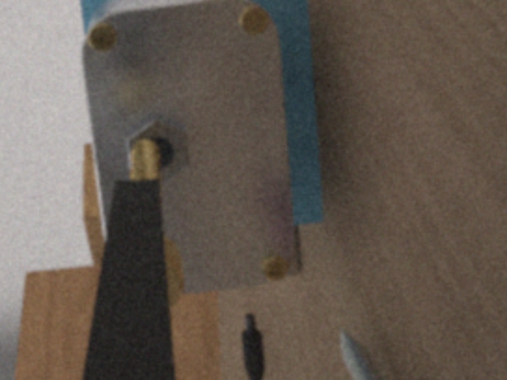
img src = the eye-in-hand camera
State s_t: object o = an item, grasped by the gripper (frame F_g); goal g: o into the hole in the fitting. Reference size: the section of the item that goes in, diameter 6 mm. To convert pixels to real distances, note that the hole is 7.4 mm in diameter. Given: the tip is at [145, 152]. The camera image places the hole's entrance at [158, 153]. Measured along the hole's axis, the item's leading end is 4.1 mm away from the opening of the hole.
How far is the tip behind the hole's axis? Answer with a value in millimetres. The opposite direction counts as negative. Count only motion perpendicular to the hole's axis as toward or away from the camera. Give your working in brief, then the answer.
Tip at [145, 152], hole at [158, 153]
Gap along the axis ≈ 4.1 mm
Pushed straight in, it lands at [145, 144]
Its miss has a component of 9.3 px toward the viewer
Scale that way ≈ 4.37 px/mm
Offset = 9.3 / 4.37 = 2.1 mm
Answer: -2.1

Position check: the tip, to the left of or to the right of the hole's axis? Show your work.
Tip at [145, 152], hole at [158, 153]
Gap along the axis ≈ 4.1 mm
Pushed straight in, it lands at [145, 144]
Its miss has a component of 12.1 px to the left
Scale that way ≈ 4.59 px/mm
Offset = 12.1 / 4.59 = 2.6 mm
Answer: Left

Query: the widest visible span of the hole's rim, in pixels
34

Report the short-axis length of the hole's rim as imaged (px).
32

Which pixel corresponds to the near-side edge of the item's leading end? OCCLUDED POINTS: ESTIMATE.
[144, 139]

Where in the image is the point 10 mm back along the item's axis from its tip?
[145, 175]

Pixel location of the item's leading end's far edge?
[147, 164]

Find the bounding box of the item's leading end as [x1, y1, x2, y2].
[132, 139, 159, 164]

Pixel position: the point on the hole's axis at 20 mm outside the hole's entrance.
[163, 194]

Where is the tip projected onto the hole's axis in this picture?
[159, 160]
